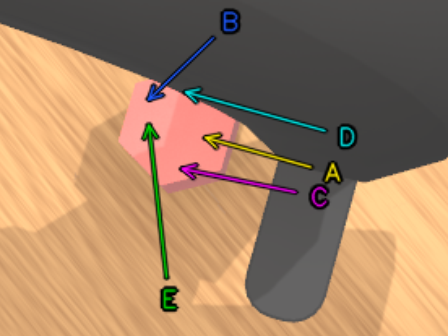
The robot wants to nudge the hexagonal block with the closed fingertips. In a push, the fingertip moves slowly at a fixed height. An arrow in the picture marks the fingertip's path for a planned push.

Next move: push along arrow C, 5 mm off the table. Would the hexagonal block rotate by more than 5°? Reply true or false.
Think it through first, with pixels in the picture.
The push goes from (295, 192) to (182, 168).
In the picture, it goes mostly left.
The center of mass is at (181, 132). Projected to the push's height, it's at (183, 137).
The push's line passes below the center of mass.
Pushing left, below the center of mass, turns it clockwise.
Answer: true
